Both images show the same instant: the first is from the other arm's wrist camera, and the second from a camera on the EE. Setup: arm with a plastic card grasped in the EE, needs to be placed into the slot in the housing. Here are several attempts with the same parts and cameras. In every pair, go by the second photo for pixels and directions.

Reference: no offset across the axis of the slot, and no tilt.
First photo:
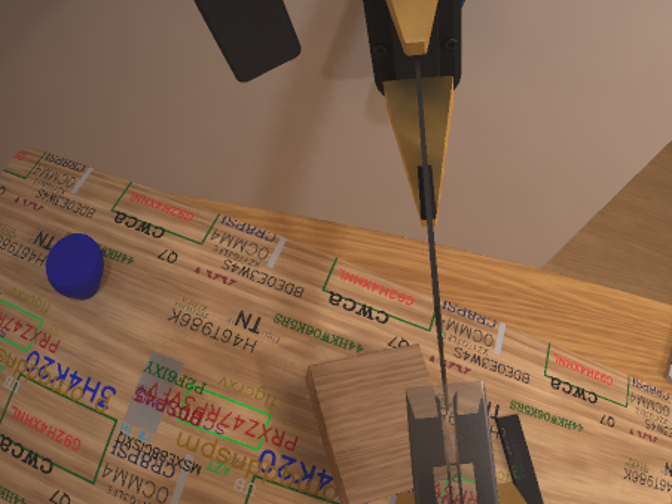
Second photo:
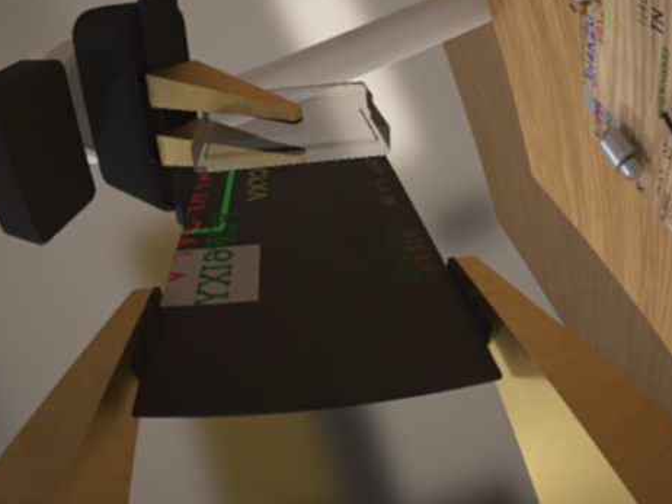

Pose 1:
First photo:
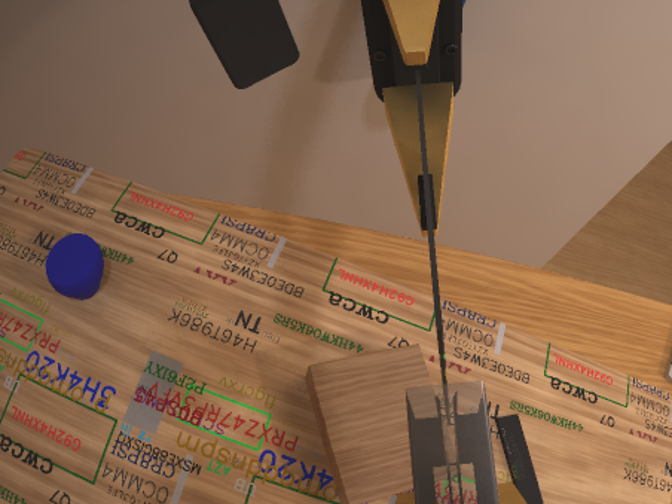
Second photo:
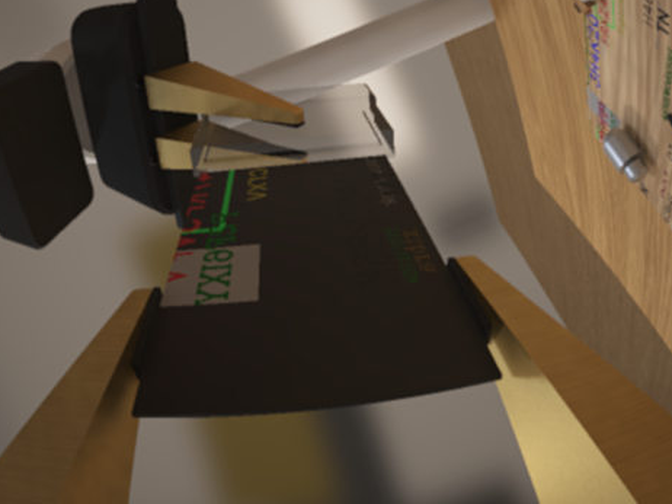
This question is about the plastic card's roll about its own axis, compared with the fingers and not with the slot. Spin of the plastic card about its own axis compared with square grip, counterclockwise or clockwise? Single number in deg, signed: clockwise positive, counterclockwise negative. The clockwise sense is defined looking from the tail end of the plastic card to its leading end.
0
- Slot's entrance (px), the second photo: (293, 153)
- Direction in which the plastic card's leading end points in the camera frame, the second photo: [-0.07, -0.37, 0.93]

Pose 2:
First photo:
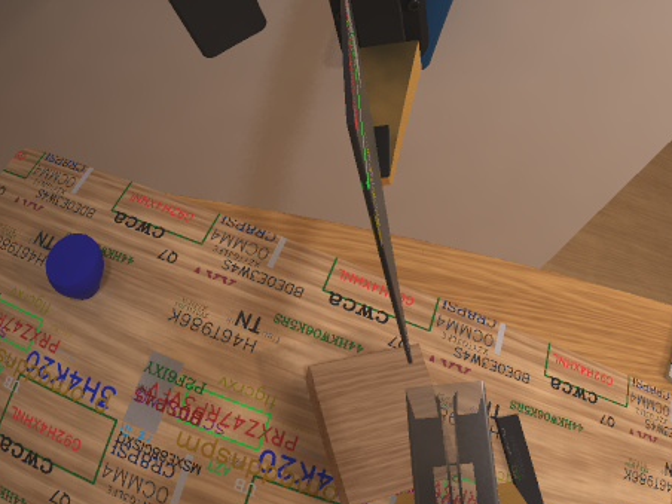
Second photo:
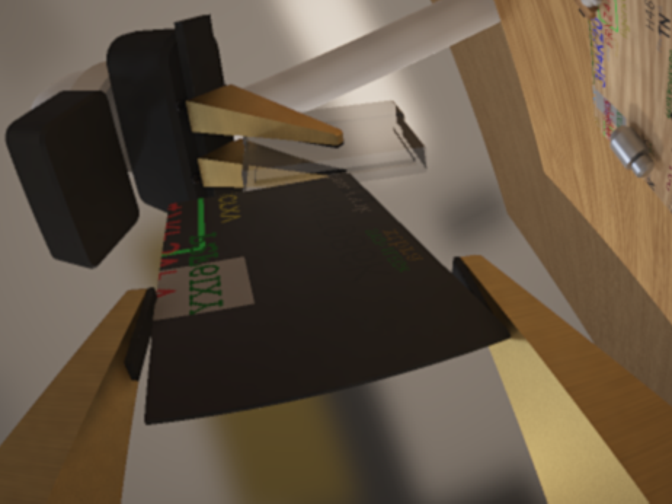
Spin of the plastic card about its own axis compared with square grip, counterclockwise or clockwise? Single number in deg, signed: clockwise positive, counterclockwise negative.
-1
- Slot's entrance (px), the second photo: (336, 172)
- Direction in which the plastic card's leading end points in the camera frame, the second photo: [-0.21, -0.25, 0.94]

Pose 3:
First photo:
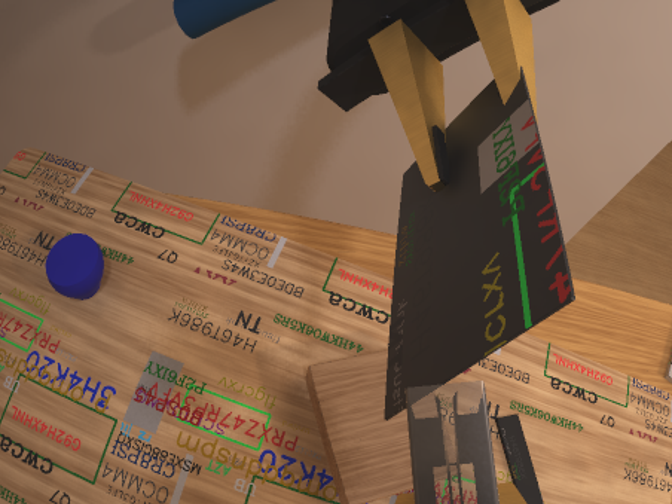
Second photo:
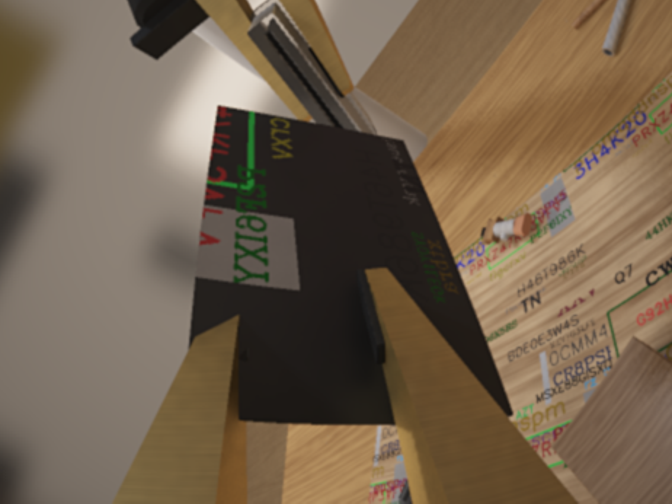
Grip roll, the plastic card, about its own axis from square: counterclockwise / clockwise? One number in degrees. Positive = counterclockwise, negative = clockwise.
-19
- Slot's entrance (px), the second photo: (323, 106)
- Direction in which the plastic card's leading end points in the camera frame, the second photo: [-0.09, -0.56, 0.82]

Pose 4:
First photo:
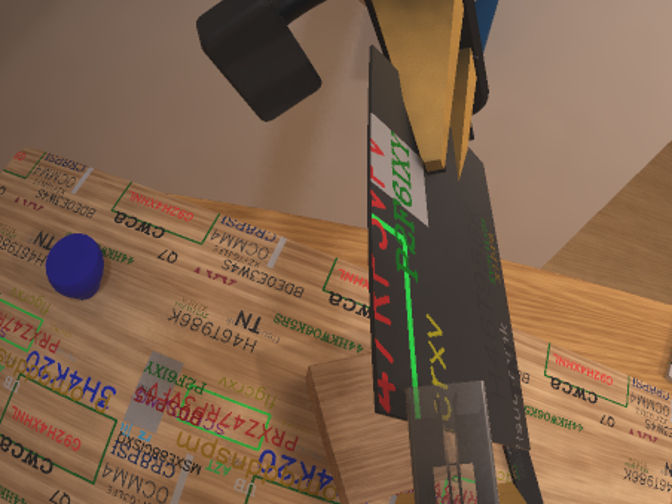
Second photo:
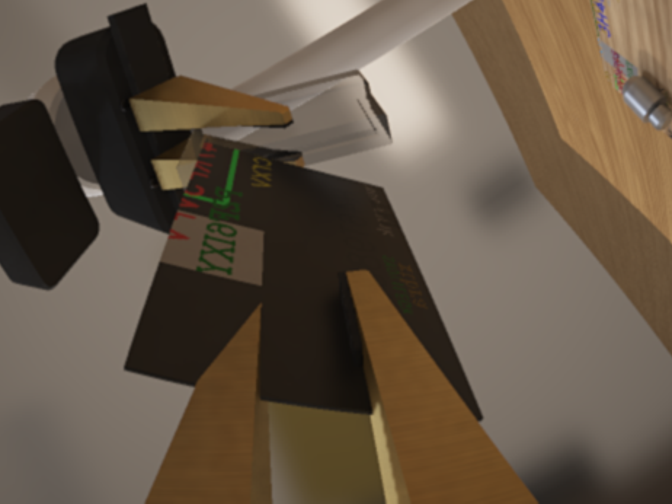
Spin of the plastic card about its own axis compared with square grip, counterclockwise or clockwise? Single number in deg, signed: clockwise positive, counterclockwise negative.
+21
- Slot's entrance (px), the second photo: (283, 155)
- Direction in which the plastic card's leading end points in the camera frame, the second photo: [-0.06, -0.37, 0.93]

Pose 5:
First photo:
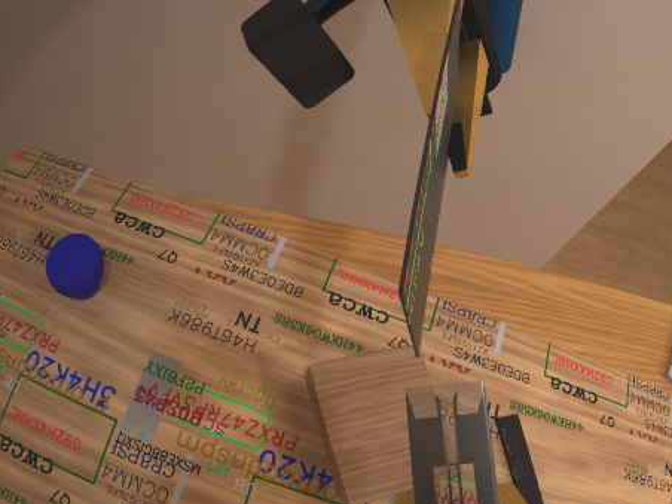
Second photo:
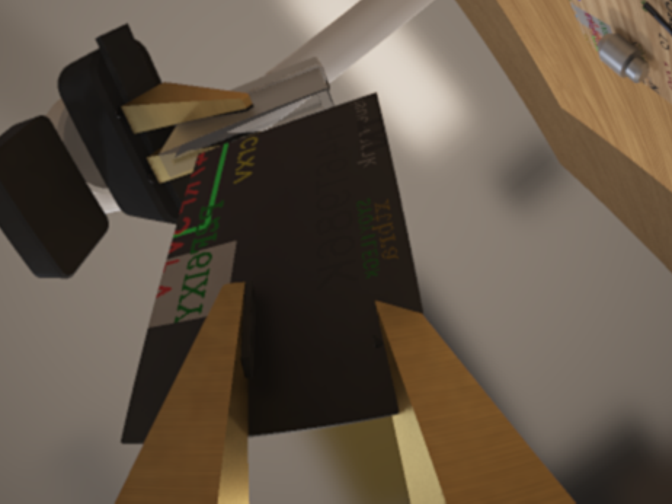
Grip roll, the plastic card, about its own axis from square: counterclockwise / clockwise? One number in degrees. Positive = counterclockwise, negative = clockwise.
+19
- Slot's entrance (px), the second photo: (245, 133)
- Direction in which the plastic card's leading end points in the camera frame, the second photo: [0.00, -0.58, 0.81]
